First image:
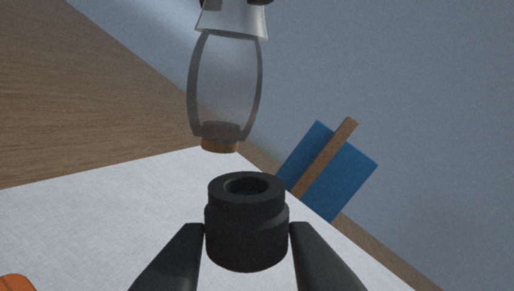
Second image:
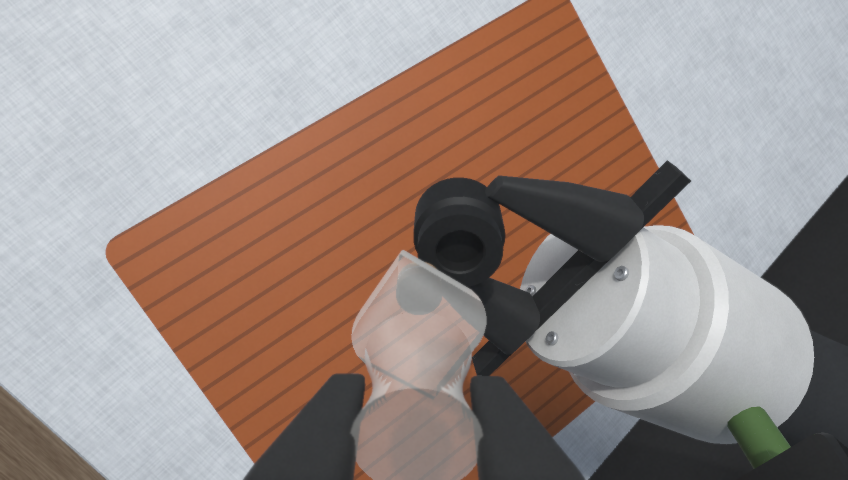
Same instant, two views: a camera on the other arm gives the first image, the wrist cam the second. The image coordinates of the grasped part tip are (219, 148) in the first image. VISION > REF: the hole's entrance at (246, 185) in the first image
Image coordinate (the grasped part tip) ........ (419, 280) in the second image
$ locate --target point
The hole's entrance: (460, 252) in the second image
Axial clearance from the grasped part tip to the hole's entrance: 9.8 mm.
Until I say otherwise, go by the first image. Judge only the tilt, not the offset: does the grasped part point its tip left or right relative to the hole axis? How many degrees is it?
left, 7.6 deg
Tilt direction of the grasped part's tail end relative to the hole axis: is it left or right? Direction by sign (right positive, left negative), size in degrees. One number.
7.6
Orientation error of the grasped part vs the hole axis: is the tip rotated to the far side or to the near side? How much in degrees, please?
near side, 3.0 deg
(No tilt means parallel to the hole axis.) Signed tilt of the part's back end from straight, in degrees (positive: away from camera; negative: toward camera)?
+3.0°
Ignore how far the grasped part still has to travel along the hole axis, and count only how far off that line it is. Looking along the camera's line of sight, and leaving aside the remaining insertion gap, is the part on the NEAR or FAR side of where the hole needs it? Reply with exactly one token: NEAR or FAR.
FAR
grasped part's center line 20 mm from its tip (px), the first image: (225, 89)
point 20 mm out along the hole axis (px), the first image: (246, 124)
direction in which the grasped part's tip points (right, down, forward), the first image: [-0.13, 0.97, 0.22]
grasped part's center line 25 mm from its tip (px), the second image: (418, 328)
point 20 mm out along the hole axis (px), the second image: (462, 293)
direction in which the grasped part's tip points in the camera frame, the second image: [0.01, -0.38, 0.93]
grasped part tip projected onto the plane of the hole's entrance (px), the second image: (420, 261)
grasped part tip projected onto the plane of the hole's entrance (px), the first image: (219, 176)
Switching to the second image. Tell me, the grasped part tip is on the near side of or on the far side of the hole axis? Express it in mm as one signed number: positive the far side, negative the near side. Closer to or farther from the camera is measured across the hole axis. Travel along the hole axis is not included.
3
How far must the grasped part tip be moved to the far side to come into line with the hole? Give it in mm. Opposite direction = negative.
-3
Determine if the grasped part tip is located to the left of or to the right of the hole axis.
left
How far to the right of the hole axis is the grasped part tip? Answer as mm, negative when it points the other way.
-12
